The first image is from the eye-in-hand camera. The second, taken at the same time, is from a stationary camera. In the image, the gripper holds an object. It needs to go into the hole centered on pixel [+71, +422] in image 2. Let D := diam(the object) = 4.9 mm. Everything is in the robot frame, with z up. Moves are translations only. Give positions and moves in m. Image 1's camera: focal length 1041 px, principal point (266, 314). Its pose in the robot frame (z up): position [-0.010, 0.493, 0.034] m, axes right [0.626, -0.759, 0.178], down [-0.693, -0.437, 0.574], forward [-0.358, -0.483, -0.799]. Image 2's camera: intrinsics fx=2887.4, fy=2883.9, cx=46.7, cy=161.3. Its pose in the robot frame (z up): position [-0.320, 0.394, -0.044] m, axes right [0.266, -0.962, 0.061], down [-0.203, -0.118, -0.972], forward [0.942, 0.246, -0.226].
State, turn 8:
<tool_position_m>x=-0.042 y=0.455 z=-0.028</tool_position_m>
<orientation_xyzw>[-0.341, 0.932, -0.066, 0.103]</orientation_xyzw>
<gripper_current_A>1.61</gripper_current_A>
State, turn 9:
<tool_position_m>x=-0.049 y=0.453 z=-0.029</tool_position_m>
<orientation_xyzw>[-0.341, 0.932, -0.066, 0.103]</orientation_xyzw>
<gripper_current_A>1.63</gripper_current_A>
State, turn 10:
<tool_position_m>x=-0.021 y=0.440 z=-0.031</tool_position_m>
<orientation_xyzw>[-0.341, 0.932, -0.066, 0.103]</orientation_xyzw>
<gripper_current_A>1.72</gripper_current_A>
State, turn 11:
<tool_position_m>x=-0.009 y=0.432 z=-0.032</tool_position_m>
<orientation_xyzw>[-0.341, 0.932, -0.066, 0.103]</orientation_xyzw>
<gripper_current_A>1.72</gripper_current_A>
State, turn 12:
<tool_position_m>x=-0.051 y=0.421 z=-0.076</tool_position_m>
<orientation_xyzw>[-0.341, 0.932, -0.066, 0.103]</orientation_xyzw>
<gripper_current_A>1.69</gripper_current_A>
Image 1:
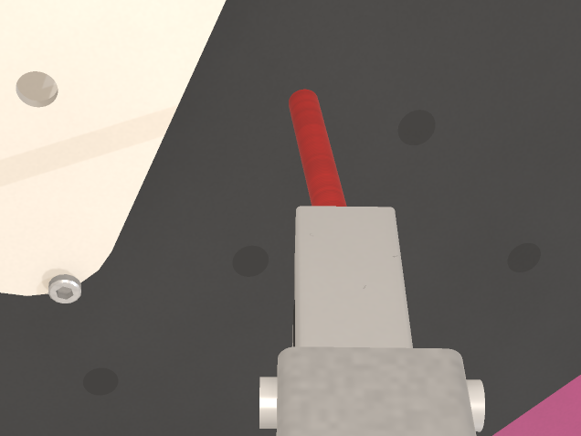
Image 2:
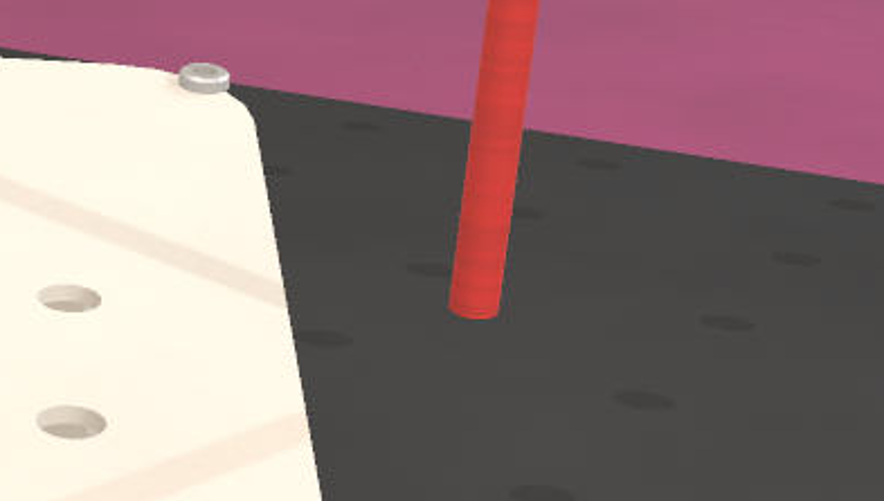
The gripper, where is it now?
x=-0.051 y=0.421 z=-0.076

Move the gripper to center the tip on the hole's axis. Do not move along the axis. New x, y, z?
x=-0.078 y=0.454 z=-0.079

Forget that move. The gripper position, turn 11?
x=-0.009 y=0.432 z=-0.032
